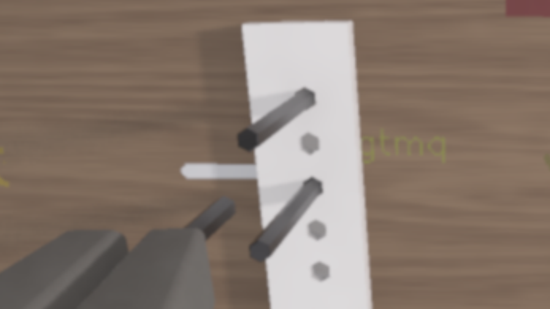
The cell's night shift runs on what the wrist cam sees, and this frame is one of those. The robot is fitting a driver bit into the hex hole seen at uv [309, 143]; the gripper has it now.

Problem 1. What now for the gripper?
Shift the driver bit 5.4 mm right and 2.4 mm toward the top of the picture. Then guide it straight in.
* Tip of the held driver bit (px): (225, 207)
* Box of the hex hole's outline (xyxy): [298, 132, 319, 154]
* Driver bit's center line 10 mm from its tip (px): (207, 223)
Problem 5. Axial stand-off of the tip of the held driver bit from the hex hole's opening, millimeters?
Unclear from nearly end-on: about 26 to 48 mm. A side view would settle it.
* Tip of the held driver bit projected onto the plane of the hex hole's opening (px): (280, 156)
